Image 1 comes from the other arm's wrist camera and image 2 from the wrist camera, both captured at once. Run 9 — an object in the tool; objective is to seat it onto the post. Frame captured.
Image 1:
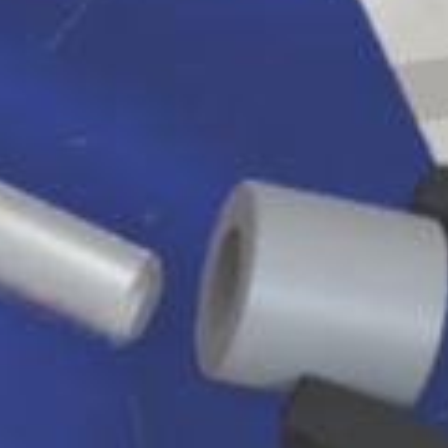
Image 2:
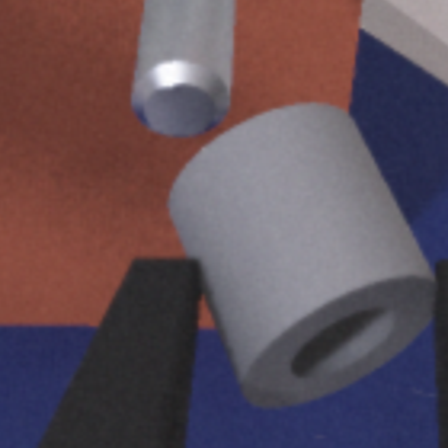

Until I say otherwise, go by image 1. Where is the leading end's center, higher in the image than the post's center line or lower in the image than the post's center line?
higher
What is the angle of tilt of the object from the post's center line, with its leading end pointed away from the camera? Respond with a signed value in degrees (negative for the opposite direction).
-24
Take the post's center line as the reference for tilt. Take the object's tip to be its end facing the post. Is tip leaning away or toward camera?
toward
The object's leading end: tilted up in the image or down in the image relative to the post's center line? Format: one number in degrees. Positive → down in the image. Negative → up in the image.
+14
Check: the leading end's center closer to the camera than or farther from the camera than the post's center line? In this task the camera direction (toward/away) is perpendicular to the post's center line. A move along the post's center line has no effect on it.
farther
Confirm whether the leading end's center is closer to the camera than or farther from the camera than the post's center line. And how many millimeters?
farther, 7.6 mm
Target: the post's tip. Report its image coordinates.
[146, 307]
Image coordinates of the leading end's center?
[225, 278]
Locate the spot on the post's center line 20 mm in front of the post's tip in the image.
[315, 388]
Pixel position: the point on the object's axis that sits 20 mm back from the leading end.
[397, 313]
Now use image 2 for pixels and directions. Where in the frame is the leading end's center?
[262, 166]
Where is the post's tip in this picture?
[180, 110]
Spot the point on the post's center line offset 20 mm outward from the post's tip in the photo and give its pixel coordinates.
[166, 250]
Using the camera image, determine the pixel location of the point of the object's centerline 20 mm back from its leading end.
[337, 327]
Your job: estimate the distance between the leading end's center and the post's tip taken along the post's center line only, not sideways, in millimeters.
5.1 mm
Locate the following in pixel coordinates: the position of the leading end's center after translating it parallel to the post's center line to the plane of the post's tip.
[263, 134]
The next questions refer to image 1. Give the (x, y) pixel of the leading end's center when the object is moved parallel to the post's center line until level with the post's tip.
[183, 259]
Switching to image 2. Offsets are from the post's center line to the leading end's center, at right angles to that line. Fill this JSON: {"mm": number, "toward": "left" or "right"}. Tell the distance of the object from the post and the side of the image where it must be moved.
{"mm": 9.4, "toward": "left"}
